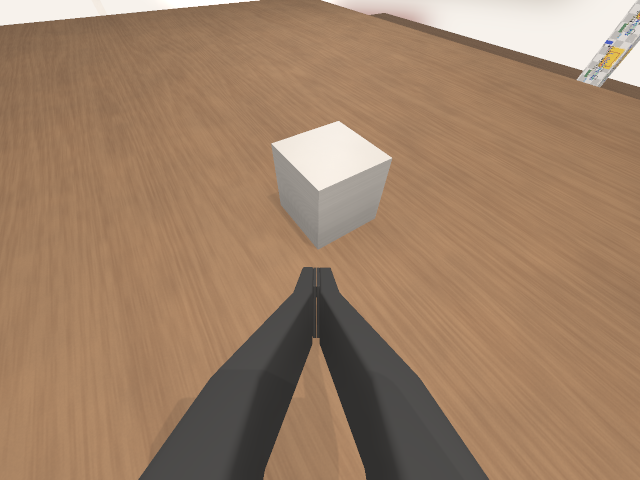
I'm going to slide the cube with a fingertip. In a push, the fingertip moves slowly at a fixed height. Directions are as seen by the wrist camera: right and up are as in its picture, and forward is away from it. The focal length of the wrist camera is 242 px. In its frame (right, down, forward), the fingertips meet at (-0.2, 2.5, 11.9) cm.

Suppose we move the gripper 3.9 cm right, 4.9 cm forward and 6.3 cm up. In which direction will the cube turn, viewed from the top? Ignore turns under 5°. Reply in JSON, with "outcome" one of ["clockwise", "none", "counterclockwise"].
{"outcome": "counterclockwise"}

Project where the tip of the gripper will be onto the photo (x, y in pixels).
(373, 184)

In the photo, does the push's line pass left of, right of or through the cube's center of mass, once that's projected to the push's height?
Right of it
